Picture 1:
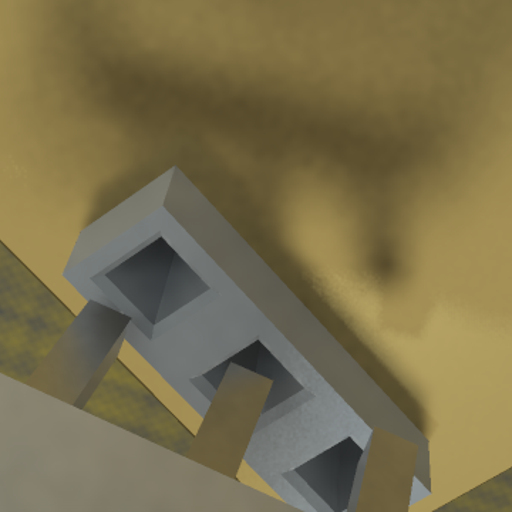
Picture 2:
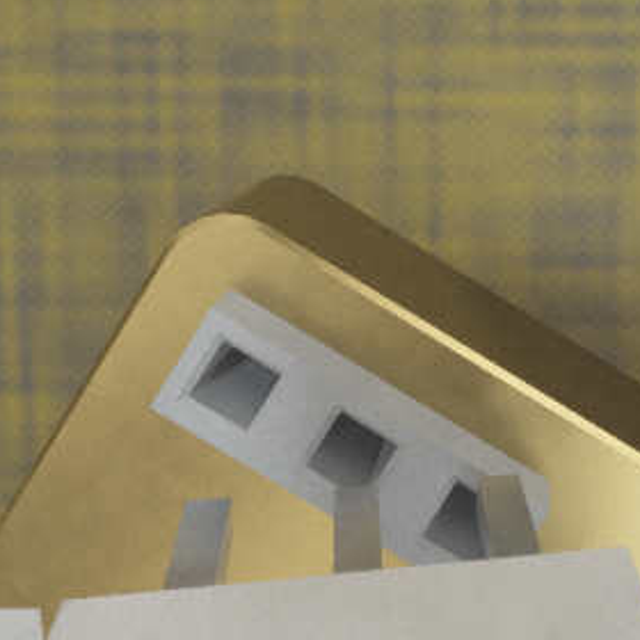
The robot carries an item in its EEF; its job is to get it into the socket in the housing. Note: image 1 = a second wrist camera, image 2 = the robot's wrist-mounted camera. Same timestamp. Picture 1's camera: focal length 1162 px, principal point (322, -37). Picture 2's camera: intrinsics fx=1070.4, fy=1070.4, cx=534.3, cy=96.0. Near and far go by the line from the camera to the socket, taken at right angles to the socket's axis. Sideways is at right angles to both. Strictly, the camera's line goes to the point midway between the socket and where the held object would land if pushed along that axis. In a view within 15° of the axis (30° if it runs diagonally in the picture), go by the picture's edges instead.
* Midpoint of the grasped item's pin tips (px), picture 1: (244, 390)
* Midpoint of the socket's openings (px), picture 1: (252, 387)
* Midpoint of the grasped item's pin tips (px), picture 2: (356, 506)
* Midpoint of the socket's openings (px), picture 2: (350, 459)
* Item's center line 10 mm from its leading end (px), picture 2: (358, 580)
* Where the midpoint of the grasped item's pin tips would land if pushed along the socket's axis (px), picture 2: (363, 487)
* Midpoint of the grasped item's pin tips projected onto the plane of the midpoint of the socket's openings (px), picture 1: (249, 359)

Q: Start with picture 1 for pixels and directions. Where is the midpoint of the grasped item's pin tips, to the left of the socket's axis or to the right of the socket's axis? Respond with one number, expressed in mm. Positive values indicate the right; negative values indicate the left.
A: -0.6

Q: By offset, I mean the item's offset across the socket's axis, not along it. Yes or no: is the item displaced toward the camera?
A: Yes

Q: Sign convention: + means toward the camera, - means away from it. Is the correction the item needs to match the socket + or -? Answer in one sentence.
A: The correction is -.

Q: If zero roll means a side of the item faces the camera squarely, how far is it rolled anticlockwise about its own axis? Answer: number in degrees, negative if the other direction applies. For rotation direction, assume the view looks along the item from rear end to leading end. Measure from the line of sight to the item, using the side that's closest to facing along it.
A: 1.2

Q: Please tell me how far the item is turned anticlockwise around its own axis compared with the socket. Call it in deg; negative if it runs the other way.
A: 32.1

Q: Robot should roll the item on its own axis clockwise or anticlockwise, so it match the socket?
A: clockwise

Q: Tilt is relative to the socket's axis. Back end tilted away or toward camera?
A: toward

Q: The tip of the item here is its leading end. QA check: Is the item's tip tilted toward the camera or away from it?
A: The tip is tilted 7.9° away from the camera.

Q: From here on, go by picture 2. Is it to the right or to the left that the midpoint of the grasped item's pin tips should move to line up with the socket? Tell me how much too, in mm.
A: 1.9 mm left

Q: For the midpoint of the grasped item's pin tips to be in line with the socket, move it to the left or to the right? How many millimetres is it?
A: 1.9 mm left
